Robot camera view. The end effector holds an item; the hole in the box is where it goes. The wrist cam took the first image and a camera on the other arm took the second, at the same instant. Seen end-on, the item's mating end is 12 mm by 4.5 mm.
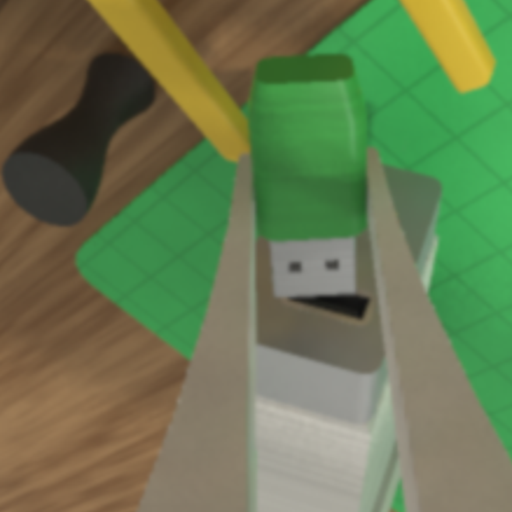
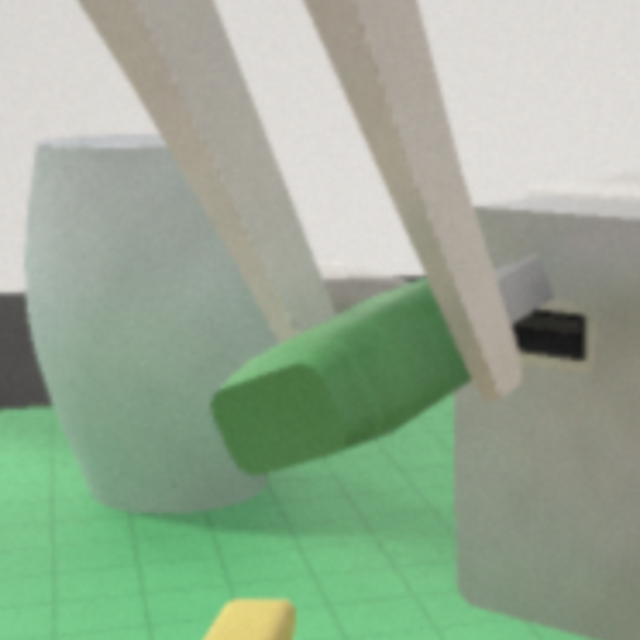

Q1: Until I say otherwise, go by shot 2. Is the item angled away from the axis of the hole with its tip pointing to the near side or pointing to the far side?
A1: Far side

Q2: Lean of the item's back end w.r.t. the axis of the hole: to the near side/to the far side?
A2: Near side

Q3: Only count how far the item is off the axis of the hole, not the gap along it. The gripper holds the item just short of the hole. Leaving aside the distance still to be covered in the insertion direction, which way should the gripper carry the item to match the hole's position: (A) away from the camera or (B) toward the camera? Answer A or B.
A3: A

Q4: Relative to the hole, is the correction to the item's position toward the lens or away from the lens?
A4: Away from the lens

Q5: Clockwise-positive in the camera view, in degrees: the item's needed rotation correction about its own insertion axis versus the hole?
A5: 20°

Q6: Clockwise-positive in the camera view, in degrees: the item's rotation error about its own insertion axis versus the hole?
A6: -20°

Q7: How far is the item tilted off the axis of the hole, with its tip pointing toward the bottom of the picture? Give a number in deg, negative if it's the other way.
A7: -9

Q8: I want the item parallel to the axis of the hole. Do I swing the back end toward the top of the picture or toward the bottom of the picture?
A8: Up
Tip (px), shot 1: (314, 286)
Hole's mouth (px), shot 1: (329, 298)
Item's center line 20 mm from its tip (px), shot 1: (309, 174)
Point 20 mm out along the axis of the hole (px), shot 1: (336, 209)
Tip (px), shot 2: (497, 292)
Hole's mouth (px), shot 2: (537, 332)
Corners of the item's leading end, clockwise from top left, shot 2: (441, 287), (539, 252), (556, 297), (458, 329)
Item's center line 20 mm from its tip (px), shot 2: (388, 356)
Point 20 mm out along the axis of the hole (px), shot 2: (416, 365)
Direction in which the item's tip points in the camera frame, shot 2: [0.48, -0.44, 0.76]
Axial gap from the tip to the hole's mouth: 8.5 mm
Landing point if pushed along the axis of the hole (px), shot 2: (546, 281)
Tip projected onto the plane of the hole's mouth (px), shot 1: (312, 322)

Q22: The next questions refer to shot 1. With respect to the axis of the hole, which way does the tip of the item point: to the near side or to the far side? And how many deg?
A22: 9° to the near side
